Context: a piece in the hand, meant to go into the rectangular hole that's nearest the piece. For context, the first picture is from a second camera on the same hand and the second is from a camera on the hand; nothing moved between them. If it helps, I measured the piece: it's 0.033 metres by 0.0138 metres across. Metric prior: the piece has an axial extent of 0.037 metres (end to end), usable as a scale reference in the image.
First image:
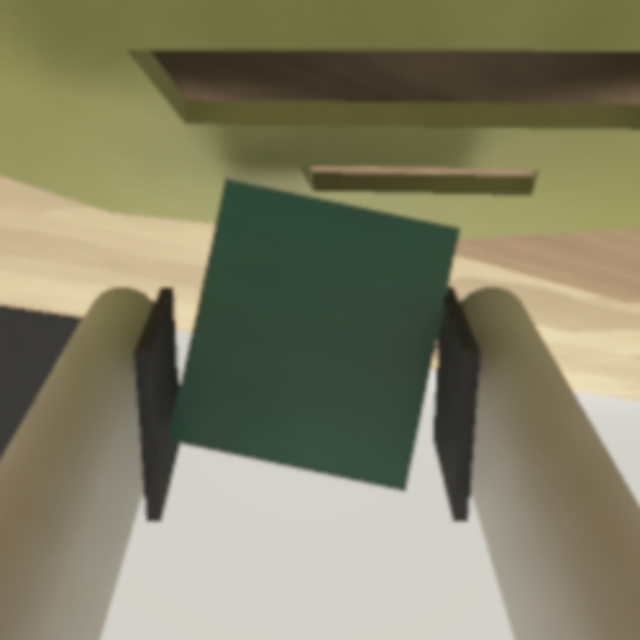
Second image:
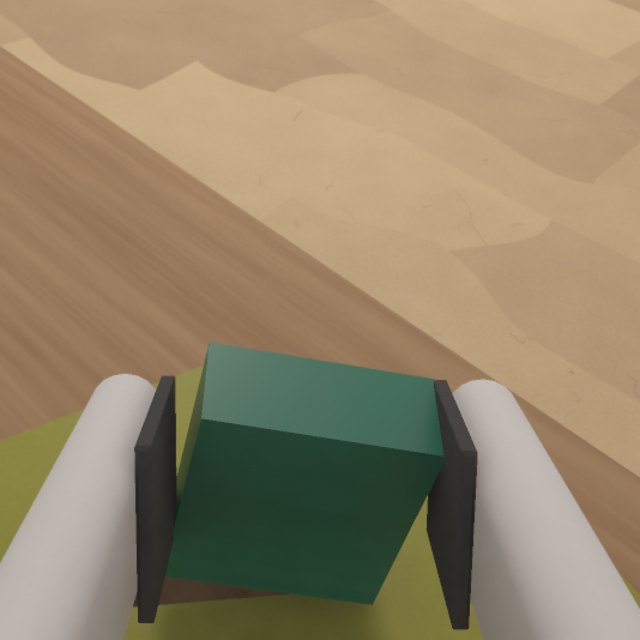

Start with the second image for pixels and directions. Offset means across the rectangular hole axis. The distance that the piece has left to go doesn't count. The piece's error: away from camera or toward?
Toward the camera.
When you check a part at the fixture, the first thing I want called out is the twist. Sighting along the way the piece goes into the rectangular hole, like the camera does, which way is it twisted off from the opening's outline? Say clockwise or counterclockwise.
clockwise
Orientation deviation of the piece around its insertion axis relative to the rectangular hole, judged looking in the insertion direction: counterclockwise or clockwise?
clockwise
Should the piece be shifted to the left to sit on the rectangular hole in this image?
Yes
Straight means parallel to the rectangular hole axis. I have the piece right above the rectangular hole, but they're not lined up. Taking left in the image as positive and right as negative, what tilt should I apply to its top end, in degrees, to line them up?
9°
